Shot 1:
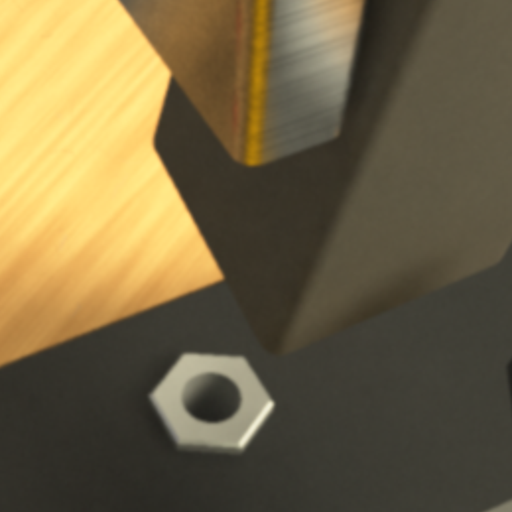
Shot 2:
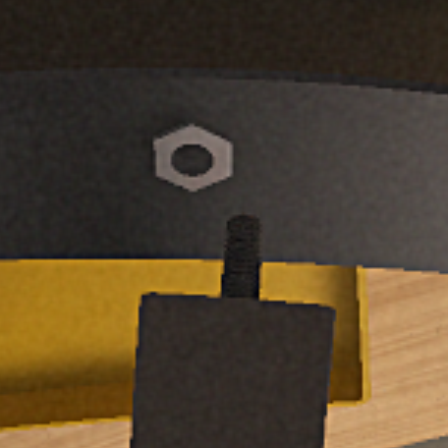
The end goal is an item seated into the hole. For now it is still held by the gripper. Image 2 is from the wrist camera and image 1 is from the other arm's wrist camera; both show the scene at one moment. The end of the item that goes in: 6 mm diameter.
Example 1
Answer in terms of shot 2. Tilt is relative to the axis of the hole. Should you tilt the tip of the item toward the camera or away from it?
away
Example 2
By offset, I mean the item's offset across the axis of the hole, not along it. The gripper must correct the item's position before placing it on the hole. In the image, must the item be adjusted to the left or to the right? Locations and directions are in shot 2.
To the left
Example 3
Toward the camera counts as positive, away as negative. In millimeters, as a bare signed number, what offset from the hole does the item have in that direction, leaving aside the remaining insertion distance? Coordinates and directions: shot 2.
0.9
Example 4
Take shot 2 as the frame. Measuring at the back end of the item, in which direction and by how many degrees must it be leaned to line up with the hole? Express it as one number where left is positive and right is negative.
-3°
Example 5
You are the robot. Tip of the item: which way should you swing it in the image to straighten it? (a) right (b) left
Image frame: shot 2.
b
